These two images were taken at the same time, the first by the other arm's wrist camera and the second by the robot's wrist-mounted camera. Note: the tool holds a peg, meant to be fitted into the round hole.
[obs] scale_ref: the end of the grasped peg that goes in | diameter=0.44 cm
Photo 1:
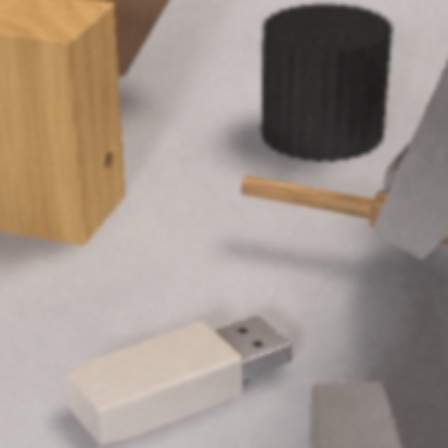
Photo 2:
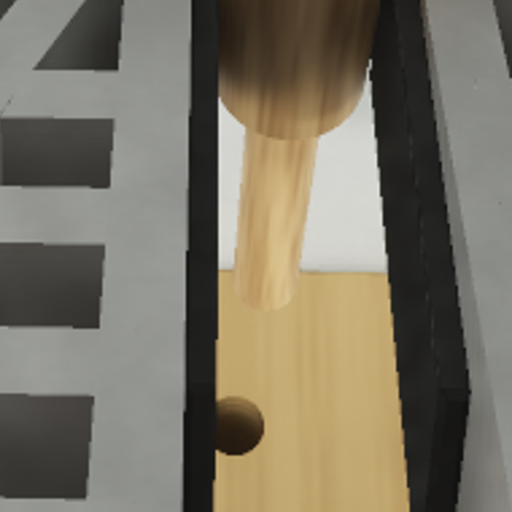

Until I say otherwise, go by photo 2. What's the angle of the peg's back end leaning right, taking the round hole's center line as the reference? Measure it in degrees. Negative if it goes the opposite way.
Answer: 0
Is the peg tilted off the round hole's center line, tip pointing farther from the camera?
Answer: no
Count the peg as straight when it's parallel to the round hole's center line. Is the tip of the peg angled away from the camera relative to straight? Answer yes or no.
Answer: no
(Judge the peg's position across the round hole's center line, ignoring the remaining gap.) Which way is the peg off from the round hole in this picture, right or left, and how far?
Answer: Right, 1.2 mm
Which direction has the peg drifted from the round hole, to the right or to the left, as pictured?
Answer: It has drifted to the right.
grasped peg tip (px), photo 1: [243, 184]
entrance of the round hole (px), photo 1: [108, 161]
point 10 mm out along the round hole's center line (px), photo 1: [149, 167]
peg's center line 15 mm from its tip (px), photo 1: [309, 197]
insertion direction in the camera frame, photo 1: [-0.94, -0.19, 0.28]
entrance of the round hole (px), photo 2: [234, 425]
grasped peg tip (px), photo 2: [264, 280]
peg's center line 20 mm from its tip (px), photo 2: [280, 148]
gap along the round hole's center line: 32.6 mm
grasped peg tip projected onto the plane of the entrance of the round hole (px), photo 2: [248, 425]
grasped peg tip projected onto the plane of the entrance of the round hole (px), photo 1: [106, 164]
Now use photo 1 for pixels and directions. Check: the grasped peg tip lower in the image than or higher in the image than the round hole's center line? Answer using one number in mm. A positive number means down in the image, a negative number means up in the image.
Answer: +0.6
